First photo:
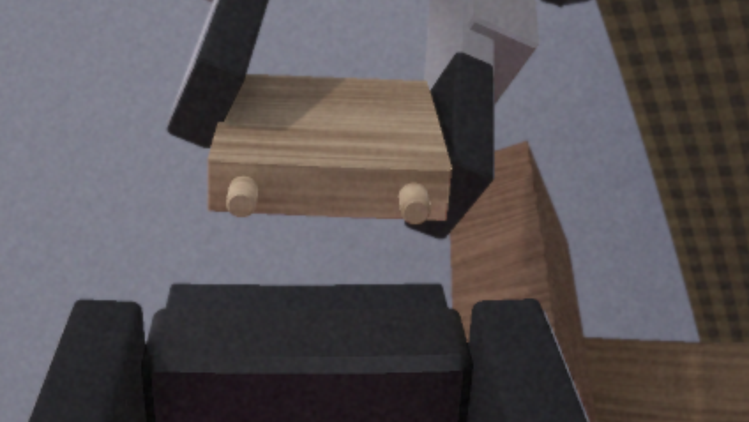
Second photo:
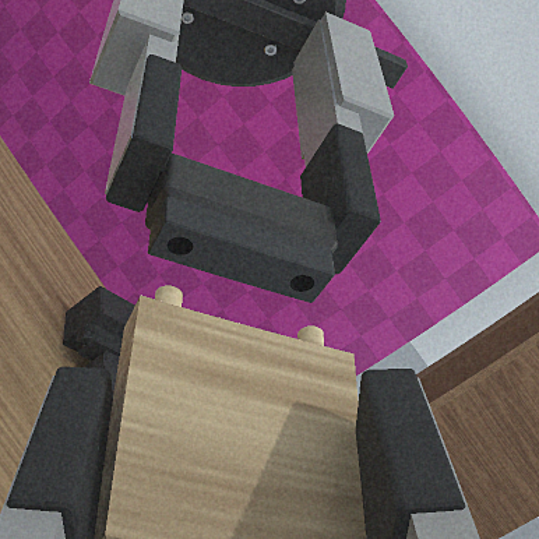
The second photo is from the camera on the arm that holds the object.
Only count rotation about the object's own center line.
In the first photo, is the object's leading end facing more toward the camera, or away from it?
Toward

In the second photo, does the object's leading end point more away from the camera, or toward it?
Away

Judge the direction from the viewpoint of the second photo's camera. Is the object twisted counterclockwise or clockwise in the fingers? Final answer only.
Clockwise

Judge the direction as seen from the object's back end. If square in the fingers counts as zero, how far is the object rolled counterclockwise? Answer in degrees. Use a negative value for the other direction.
-22

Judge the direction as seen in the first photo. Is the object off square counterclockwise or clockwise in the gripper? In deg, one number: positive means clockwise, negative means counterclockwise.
-22

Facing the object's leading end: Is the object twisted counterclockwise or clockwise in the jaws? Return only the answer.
Counterclockwise
